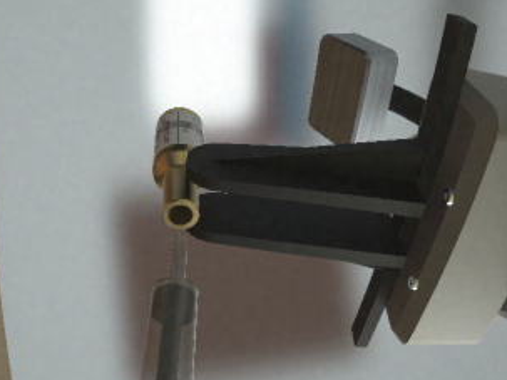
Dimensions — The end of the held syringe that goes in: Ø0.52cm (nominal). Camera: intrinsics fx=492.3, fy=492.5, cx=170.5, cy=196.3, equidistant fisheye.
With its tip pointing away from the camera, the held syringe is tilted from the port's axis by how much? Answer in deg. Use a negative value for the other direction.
-6
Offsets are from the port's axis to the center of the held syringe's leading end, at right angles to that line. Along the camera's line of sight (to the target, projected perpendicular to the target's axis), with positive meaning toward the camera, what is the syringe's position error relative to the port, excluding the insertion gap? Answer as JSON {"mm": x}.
{"mm": -6.2}
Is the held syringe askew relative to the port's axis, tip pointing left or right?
right
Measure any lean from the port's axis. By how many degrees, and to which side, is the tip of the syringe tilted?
4° to the right
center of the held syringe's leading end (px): [180, 238]
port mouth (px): [180, 215]
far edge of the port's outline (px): [180, 225]
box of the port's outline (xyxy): [167, 204, 193, 225]
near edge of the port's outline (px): [180, 204]
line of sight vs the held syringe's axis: 46°
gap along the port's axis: 3.1 mm
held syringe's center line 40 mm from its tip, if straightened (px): [180, 342]
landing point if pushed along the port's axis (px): [180, 231]
